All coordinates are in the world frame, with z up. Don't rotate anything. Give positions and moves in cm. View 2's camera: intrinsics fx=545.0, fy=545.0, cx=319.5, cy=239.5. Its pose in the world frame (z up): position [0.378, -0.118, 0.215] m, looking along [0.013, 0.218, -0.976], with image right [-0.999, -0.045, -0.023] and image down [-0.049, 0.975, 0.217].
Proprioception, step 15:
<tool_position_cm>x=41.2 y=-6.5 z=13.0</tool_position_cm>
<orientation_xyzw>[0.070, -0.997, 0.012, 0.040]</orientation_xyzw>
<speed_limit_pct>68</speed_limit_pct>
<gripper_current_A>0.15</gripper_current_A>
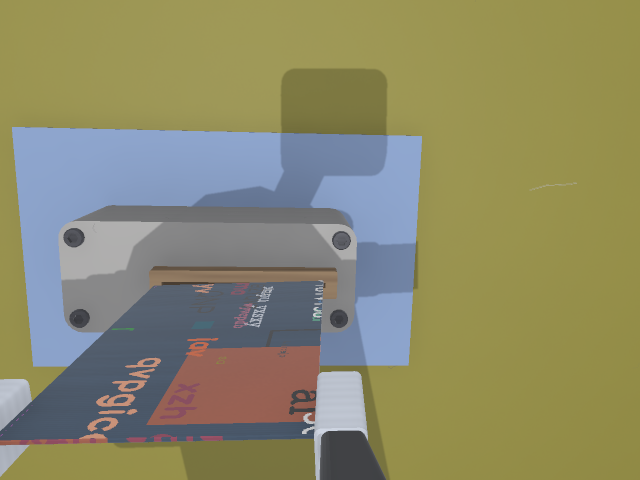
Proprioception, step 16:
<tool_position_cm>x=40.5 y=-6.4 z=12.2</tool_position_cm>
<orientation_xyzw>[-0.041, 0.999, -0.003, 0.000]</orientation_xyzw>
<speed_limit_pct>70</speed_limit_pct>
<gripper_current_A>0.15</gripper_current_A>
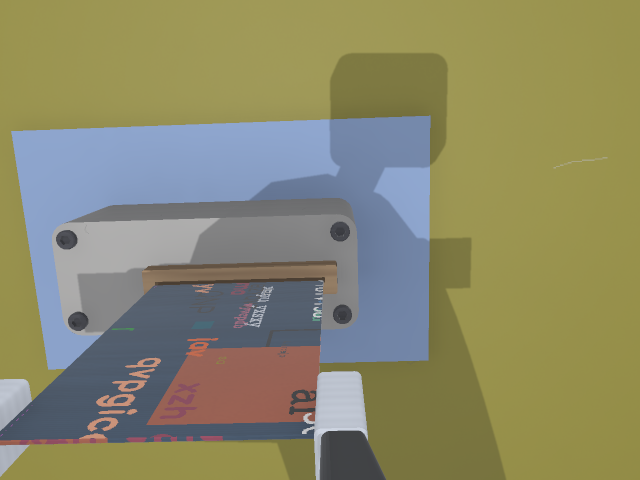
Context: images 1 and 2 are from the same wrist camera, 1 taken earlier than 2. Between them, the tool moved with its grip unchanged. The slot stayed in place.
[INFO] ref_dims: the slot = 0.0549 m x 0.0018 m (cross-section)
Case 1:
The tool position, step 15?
x=41.2 y=-6.5 z=13.0
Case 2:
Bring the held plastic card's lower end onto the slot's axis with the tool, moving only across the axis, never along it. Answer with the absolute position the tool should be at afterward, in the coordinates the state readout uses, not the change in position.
x=40.5 y=-6.4 z=12.2
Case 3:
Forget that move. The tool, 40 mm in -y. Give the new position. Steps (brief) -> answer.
Now at x=40.5 y=-6.4 z=12.2
Move by x=0.0 y=-4.0 z=0.0
x: 40.5 + 0.0 = 40.5
y: -6.4 - 4.0 = -10.4
z: 12.2 + 0.0 = 12.2
So: x=40.5 y=-10.4 z=12.2
